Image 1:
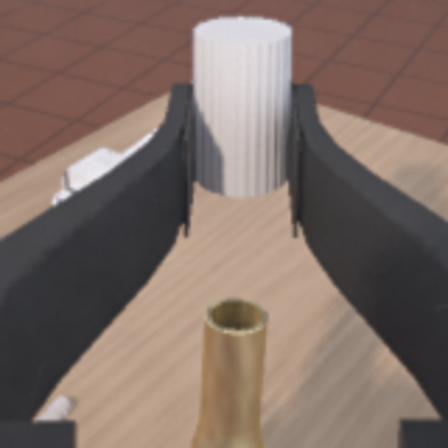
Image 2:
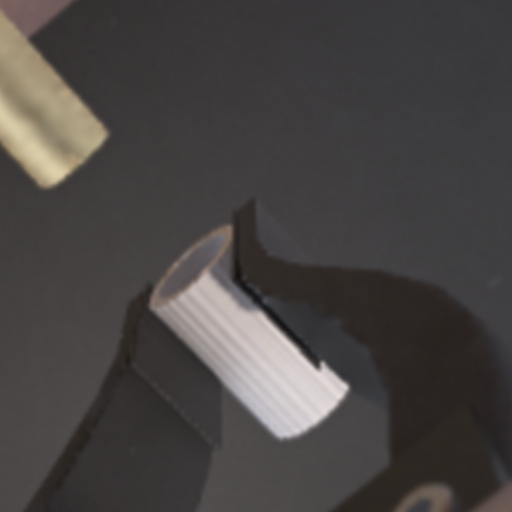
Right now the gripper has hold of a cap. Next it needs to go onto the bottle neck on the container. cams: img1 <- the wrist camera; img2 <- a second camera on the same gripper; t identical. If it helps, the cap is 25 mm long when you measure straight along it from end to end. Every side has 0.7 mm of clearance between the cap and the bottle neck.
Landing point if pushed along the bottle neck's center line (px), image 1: (234, 294)
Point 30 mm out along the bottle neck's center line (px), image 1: (246, 142)
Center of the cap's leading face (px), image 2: (192, 265)
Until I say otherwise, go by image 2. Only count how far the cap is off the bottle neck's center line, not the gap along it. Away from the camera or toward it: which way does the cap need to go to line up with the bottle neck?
toward
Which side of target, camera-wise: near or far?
Far.
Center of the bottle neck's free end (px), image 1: (236, 314)
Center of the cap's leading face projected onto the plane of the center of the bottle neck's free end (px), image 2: (83, 144)
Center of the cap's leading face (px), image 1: (241, 176)
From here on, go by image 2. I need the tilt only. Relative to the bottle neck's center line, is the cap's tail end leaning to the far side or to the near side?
Near side
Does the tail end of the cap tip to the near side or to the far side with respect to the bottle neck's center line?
Near side
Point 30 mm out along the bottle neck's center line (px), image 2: (229, 331)
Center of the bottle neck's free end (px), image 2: (75, 160)
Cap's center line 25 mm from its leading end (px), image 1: (243, 30)
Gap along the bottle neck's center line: 21.7 mm
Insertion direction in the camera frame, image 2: [-0.62, -0.74, -0.25]
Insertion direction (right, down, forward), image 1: [-0.07, 0.97, 0.22]
